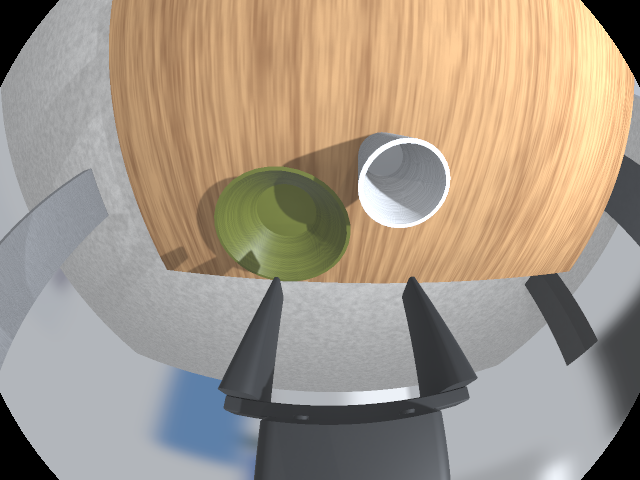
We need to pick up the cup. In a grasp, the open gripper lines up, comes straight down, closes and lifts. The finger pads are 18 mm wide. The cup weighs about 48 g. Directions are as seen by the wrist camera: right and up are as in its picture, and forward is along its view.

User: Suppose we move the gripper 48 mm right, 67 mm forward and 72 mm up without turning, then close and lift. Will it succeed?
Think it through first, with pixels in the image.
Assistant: Open fingertips: (354, 181) and (425, 185)
Their height above the table: 42 mm
Way in: a finger hits the cup at (360, 192).
Answer: No

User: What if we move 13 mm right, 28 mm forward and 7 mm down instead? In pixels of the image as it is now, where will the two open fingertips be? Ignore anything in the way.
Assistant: (310, 288) and (407, 287)

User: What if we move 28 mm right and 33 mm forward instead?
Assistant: (333, 277) and (424, 275)

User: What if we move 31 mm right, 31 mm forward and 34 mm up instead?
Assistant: (338, 225) and (430, 226)

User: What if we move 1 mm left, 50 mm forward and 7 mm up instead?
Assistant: (291, 263) and (379, 263)
